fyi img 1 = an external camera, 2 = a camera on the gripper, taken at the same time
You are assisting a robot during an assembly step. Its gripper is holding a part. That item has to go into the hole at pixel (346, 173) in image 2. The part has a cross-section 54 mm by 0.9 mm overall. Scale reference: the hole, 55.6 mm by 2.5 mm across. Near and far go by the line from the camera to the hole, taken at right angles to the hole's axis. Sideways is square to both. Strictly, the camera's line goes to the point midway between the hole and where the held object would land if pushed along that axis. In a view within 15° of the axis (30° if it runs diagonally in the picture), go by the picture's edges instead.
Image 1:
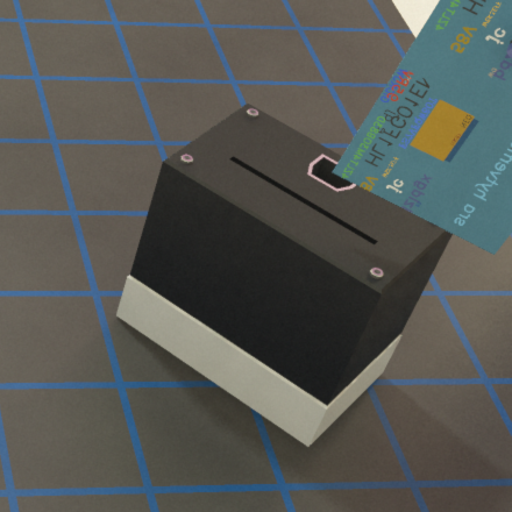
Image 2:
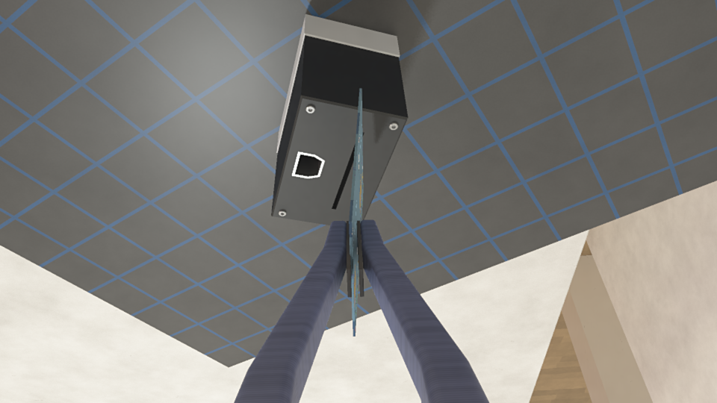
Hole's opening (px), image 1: x=301, y=199
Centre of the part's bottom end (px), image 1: x=412, y=212
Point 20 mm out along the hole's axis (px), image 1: x=321, y=150
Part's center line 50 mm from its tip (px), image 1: x=504, y=81
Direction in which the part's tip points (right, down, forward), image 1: [-0.25, 0.67, 0.70]
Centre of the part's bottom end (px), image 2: x=361, y=143
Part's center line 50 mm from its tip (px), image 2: x=357, y=214
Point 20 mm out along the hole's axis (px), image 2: x=347, y=201
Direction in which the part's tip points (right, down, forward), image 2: [0.04, -0.62, 0.78]
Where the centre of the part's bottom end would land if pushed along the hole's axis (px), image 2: x=360, y=122
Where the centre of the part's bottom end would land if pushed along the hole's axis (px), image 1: x=395, y=249
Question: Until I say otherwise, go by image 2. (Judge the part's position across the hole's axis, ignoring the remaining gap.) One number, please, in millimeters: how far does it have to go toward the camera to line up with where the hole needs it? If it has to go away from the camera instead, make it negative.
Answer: -32.5 mm
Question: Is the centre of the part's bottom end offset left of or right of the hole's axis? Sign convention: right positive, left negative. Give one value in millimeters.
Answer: 7.6
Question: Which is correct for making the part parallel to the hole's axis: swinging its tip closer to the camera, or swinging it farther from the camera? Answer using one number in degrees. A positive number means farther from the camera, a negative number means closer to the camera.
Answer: -8
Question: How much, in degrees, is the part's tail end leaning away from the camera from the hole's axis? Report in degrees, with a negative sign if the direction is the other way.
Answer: -8
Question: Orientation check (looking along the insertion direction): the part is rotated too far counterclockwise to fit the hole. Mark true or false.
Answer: True
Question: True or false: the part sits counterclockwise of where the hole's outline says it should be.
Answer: True.
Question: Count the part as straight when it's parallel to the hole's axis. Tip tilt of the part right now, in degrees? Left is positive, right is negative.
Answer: -4°
